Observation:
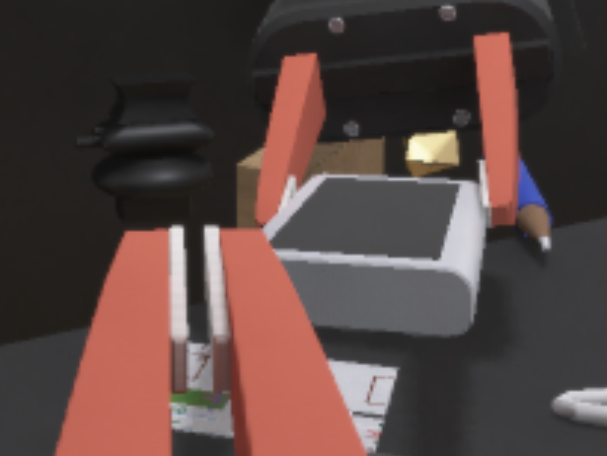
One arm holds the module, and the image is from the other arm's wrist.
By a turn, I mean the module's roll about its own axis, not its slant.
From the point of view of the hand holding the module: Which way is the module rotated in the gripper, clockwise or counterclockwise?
counterclockwise
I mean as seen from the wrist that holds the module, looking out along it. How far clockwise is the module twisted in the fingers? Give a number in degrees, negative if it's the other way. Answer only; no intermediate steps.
-7.3
